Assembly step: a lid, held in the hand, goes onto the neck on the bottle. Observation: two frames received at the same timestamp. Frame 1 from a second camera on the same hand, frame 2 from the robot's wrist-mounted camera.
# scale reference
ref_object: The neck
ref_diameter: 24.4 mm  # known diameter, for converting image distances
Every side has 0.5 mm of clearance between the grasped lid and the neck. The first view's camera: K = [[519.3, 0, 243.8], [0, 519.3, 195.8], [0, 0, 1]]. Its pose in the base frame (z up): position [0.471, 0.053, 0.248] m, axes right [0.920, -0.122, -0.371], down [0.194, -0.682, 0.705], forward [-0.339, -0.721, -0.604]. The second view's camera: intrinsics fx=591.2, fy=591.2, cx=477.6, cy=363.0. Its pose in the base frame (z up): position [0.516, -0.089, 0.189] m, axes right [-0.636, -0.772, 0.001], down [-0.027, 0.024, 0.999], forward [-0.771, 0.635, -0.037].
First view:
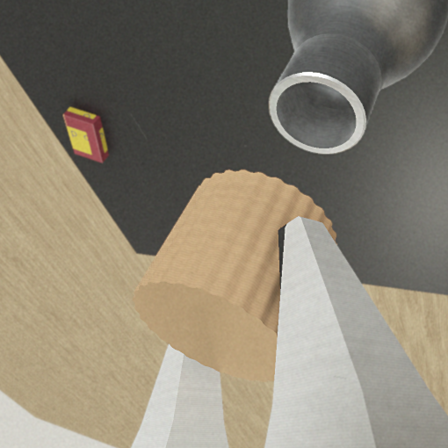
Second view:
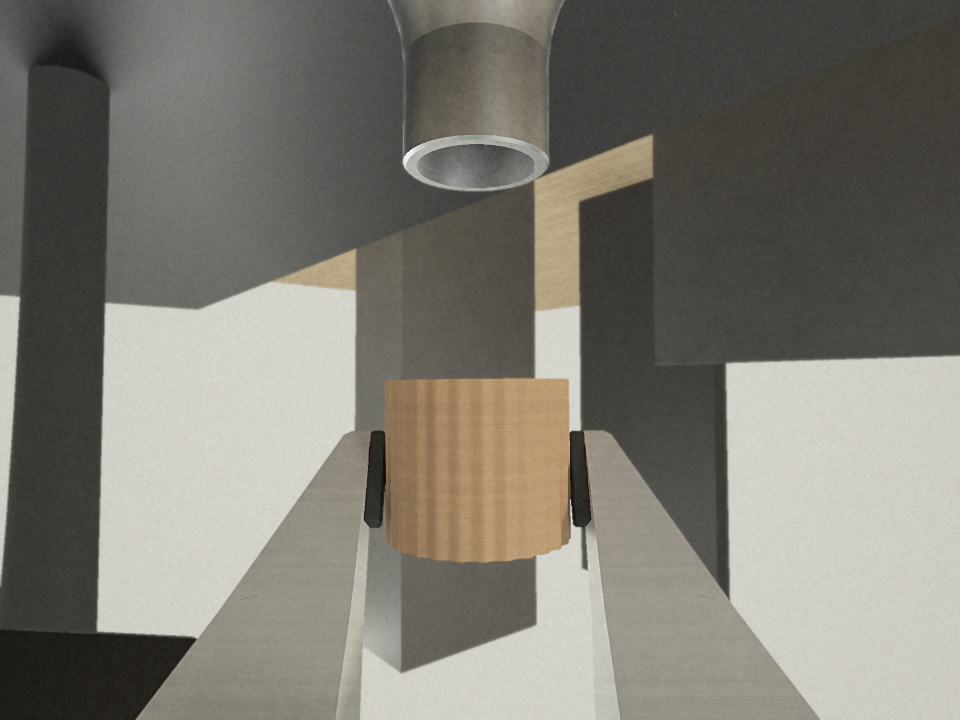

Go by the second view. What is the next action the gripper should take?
It's lined up and straight, so push it straight on.
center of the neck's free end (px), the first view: [315, 116]
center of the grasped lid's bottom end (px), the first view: [263, 225]
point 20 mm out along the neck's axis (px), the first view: [288, 173]
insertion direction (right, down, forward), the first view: [0.37, -0.71, 0.60]
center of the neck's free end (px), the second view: [476, 168]
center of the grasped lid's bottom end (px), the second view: [476, 379]
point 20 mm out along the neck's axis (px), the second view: [476, 286]
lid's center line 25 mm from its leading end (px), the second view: [478, 531]
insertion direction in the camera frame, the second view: [0.00, -1.00, 0.04]
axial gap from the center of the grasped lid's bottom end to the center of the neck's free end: 35.5 mm
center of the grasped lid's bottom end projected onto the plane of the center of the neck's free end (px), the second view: [476, 168]
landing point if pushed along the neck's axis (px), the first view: [314, 116]
